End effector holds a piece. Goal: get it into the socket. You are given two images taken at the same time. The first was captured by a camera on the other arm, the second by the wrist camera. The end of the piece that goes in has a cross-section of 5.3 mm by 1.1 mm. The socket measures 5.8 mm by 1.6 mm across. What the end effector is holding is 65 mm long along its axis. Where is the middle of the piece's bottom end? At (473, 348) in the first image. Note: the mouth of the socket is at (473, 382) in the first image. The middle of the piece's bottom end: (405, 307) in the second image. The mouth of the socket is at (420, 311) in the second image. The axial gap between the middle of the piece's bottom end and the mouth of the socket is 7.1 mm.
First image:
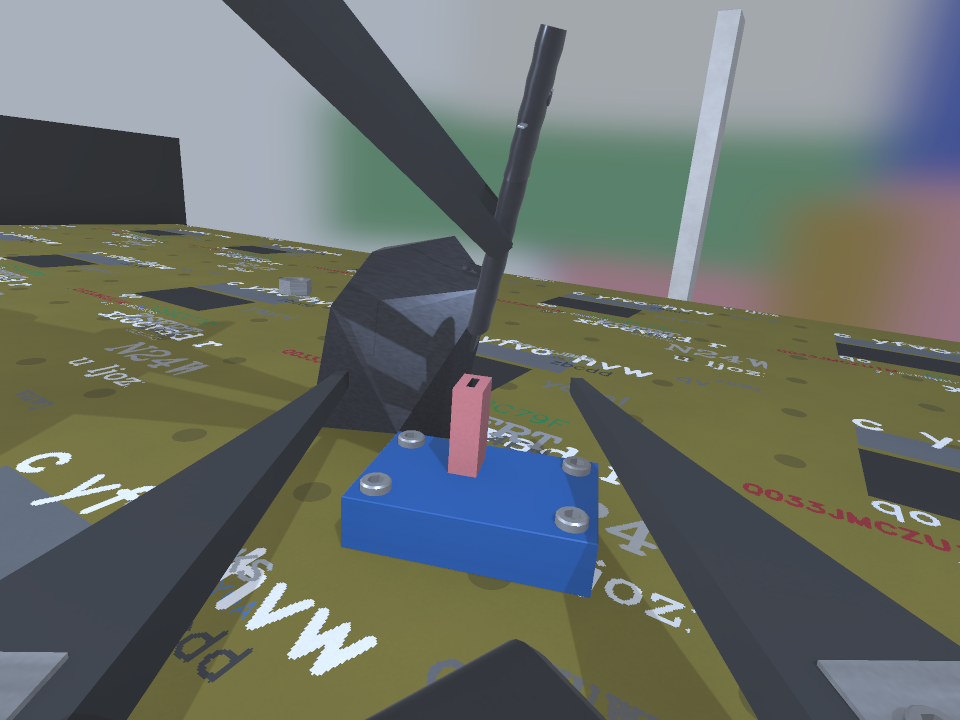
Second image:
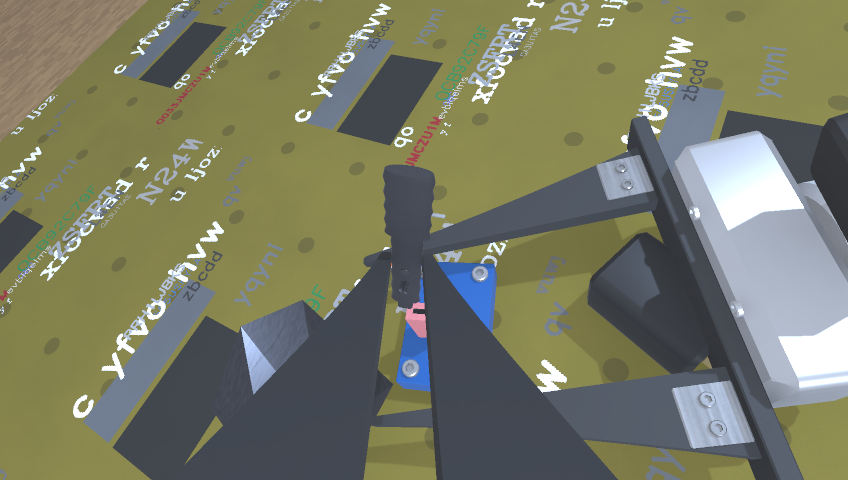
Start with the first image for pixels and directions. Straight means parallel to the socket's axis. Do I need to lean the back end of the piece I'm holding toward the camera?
No.
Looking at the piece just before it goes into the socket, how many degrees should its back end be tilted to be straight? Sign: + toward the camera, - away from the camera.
-16°
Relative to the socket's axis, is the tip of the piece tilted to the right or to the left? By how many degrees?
Left, 9°
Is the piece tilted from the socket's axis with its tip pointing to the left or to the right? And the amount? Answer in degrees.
Left, 9°
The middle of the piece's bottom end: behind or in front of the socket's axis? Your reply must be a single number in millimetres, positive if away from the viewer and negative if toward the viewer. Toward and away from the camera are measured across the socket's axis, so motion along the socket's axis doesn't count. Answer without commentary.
4.1
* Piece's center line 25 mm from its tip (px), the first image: (497, 249)
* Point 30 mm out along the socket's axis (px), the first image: (482, 250)
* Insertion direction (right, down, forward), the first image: [-0.07, 0.95, 0.29]
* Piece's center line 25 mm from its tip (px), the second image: (406, 266)
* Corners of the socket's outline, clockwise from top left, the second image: (413, 309), (428, 309), (428, 313), (413, 312)
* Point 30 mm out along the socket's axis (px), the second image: (398, 277)
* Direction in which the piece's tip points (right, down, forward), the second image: [-0.05, 0.64, 0.77]
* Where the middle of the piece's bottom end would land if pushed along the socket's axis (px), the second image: (410, 314)
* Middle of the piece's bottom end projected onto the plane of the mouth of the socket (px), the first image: (471, 376)
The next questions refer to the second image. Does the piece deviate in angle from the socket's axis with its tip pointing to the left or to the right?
Left
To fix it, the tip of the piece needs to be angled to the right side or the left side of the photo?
It needs to be angled to the right side.
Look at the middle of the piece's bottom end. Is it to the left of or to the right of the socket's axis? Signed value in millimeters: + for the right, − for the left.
-4.1
